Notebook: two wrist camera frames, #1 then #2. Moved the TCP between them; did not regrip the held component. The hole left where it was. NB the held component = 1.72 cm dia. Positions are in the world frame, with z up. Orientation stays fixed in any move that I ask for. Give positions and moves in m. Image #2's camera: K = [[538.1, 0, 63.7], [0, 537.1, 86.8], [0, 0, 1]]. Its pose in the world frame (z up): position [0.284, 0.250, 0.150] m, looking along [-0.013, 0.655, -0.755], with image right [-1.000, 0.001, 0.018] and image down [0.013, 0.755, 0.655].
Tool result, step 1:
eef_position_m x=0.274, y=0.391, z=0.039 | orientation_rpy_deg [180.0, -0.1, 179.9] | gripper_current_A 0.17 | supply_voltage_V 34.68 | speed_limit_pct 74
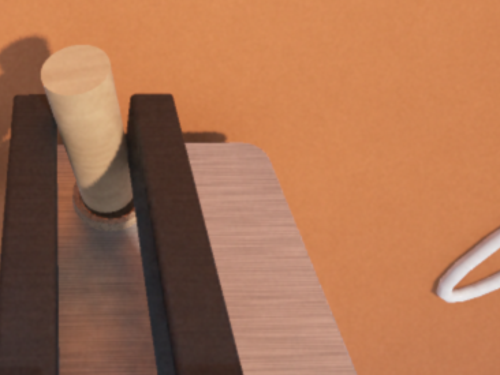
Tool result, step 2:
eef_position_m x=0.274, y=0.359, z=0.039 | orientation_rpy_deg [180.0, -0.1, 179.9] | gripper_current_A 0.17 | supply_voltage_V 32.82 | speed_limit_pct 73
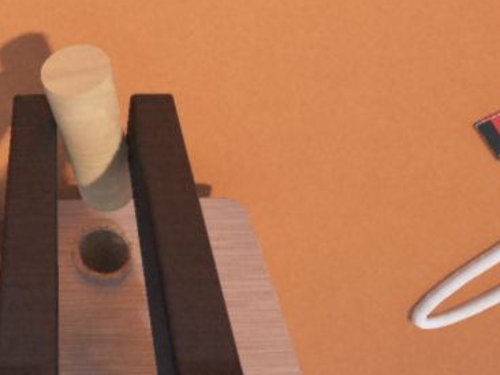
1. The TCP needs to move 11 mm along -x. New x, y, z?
x=0.263, y=0.359, z=0.039

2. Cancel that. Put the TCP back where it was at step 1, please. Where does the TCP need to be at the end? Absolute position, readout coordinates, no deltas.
x=0.274, y=0.391, z=0.039
